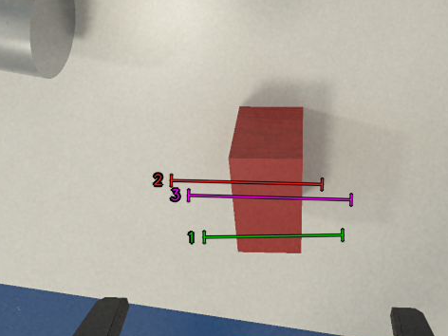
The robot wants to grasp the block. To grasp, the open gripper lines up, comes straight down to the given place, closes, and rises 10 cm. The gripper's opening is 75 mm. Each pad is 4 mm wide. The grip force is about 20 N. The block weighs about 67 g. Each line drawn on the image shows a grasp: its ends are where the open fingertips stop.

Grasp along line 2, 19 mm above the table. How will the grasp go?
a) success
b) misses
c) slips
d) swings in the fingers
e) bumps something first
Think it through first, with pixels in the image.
Open fingertips: (171, 180) and (322, 184)
Way in: clear.
The fingers overlap it by 22 mm from their tips.
Width at the pads: 30 mm
Once gripped, the pads press on it head-on.
Weight: about 67 g
Center of mass: (270, 179), 4 mm horizontally from the middle of where it's gripped
The pads can hold that.
Answer: a
